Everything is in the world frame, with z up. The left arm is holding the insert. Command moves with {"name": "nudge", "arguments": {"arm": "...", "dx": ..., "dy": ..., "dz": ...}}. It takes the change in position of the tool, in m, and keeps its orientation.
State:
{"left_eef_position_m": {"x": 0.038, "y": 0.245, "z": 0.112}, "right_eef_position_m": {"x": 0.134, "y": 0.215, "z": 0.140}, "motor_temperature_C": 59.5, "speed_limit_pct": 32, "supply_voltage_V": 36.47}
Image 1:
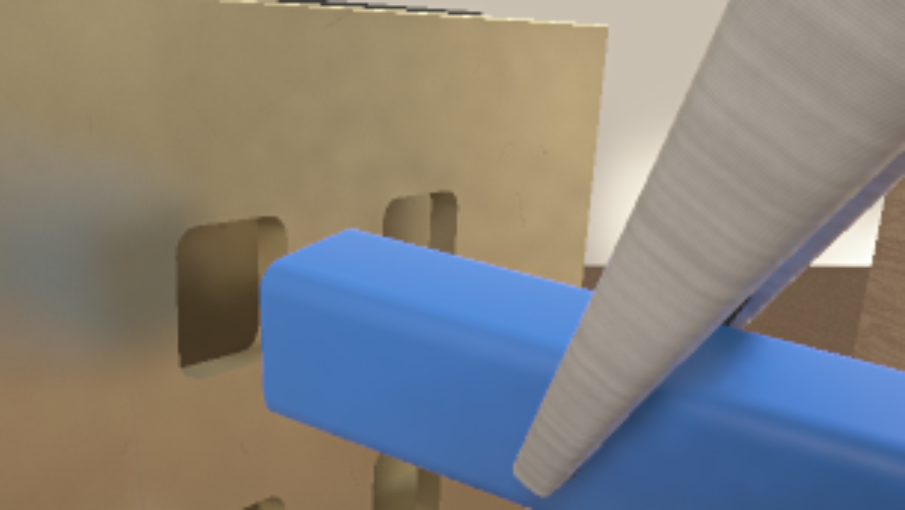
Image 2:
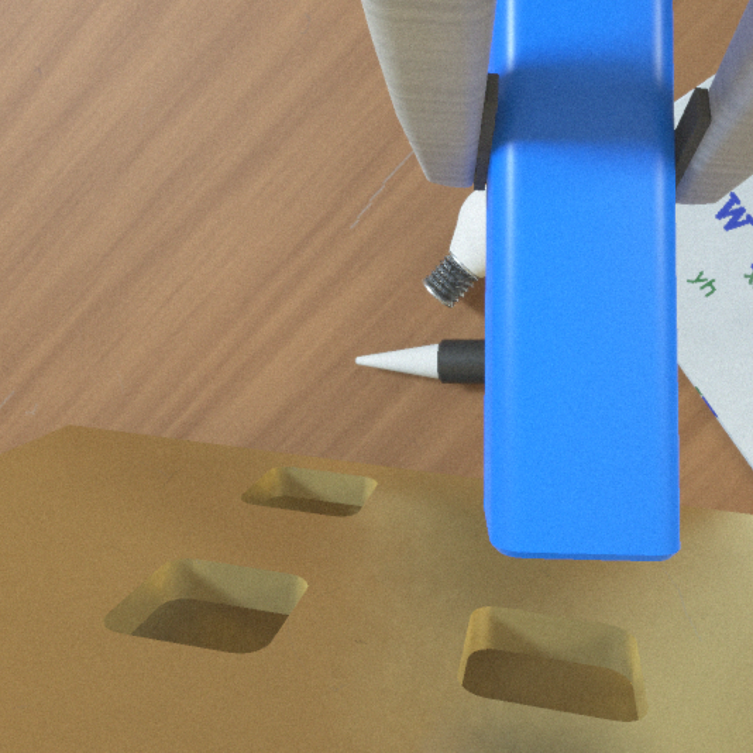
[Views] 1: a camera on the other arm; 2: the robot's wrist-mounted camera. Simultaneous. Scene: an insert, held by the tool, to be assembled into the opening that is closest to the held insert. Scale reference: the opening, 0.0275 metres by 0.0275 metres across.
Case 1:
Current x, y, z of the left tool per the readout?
{"x": 0.038, "y": 0.245, "z": 0.112}
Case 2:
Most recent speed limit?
32%
